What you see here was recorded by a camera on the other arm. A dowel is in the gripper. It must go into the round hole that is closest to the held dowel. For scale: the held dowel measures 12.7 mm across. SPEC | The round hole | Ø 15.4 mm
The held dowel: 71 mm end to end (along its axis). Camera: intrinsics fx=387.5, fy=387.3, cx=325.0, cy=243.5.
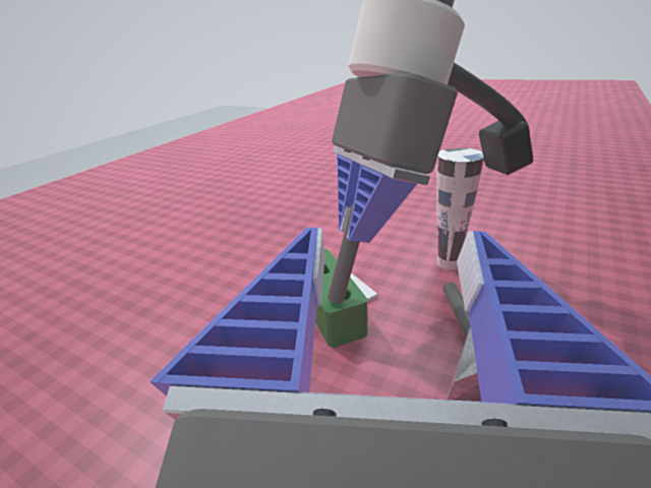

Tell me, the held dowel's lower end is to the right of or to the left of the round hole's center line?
Left
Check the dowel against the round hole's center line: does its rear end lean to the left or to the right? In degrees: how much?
17.0° right
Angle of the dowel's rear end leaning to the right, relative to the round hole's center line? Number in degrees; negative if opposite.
17.0
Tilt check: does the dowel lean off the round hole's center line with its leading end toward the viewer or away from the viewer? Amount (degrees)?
12.9° toward
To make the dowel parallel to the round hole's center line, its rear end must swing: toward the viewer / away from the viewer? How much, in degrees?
12.9° toward
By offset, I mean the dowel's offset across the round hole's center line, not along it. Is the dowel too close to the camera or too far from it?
Too close
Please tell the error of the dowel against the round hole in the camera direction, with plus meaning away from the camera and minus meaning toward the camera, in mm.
-9.3 mm
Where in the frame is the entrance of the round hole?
(340, 293)
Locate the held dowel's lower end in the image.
(335, 298)
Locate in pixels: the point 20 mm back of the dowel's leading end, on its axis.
(342, 274)
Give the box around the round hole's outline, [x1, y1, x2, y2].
[330, 287, 350, 299]
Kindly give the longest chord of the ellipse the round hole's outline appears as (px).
20
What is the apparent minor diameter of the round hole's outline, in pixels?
12
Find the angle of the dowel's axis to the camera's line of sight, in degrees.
65.8
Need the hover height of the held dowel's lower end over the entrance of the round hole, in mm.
2.4
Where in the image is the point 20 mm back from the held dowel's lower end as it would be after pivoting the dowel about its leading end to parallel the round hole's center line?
(334, 276)
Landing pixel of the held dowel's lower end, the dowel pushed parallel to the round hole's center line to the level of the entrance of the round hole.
(335, 301)
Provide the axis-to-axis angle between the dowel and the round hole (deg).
21.2
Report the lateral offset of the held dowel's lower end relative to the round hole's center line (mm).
10.2
